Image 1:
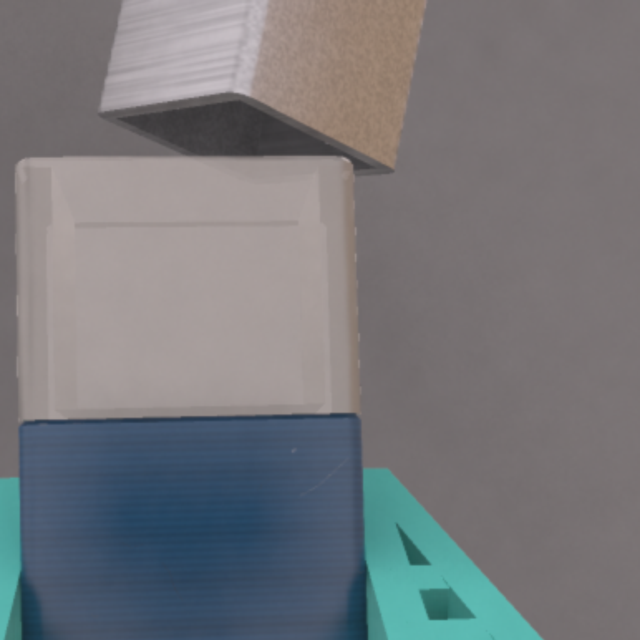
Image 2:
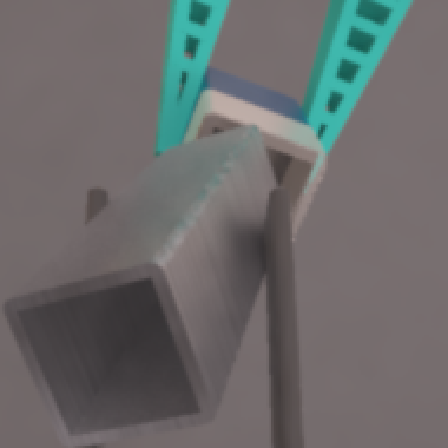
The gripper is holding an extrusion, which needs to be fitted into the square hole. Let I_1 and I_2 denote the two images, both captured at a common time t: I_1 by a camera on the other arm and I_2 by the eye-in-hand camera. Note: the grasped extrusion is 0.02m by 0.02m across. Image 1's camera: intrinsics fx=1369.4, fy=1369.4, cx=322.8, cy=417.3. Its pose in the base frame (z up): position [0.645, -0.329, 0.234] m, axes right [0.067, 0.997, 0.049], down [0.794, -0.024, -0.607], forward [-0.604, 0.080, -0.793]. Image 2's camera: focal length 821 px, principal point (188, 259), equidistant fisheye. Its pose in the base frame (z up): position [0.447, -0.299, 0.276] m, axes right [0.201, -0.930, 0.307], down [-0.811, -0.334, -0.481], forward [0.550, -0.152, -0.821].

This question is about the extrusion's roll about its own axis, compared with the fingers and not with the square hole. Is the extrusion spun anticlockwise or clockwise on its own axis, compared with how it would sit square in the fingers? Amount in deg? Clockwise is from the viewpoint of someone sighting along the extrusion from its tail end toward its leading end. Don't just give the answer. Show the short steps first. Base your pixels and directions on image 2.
Across its leading end, its midline runs from (209, 135) to (240, 229)
Square in the fingers, that would run from (225, 133) to (224, 230)
So it's rolled about 19° anticlockwise
Answer: 19° anticlockwise
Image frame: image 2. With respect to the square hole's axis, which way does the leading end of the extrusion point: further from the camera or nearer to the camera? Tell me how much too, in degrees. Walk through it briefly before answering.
Leading end at (224, 183)
50 mm back along its center line: (166, 271)
If it were straight, that would be at (238, 297)
The difference has a component of 32.9 px nearer to the camera
At about 6.27 px/mm, that's 32.9 / 6.27 = 5.2 mm
Its tail end leans asin(5.2 / 50) = 6° that way, so its leading end points further from the camera
Answer: 6° further
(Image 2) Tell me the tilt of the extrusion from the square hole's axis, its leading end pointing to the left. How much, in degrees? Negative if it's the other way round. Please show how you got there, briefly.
Leading end at (224, 183)
50 mm back along its center line: (166, 271)
If it were straight, that would be at (238, 297)
The difference has a component of 66.9 px to the left
At about 6.97 px/mm, that's 66.9 / 6.97 = 9.6 mm
Its tail end leans asin(9.6 / 50) = 11° that way, so its leading end points to the right
Answer: -11
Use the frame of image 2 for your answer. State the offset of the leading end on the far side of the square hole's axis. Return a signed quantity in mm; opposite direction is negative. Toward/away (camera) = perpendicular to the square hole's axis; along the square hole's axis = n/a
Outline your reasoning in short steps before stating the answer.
Image 2: leading end at (224, 183), square hole at (244, 193)
Image 1: leading end at (246, 143), square hole at (186, 195)
Let g be the gap along the axis, d the offset away from image 2's camera, and s the offset to the right in image 2
s ≈ -3.7 mm
In image 2 it looks -2.7 mm out along the axis: 0.35 g + 0.94 d + 0.03 s = -2.7
In image 1 it looks 4.6 mm out along the axis: 0.97 g - 0.2 d + 0.12 s = 4.6
Solving: g = 4.3 mm, d = -4.4 mm
Answer: -4.4
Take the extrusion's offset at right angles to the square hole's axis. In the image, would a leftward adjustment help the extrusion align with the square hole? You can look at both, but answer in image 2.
No
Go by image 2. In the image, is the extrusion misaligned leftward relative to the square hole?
Yes
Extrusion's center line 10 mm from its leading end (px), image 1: (267, 36)
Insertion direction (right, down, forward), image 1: [0.03, 1.00, -0.07]
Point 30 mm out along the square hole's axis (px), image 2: (255, 252)
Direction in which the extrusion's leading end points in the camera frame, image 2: [0.21, -0.34, 0.92]
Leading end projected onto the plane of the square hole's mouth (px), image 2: (223, 176)
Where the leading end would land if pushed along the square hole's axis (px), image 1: (247, 190)
